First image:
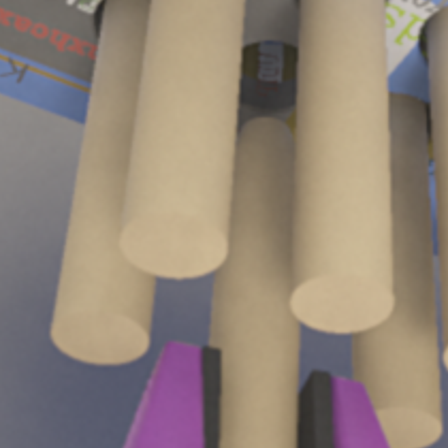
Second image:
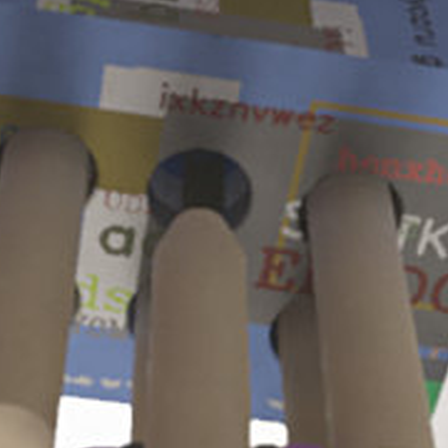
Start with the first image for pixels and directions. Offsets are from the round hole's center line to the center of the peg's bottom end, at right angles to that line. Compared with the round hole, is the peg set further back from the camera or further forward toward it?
Further back
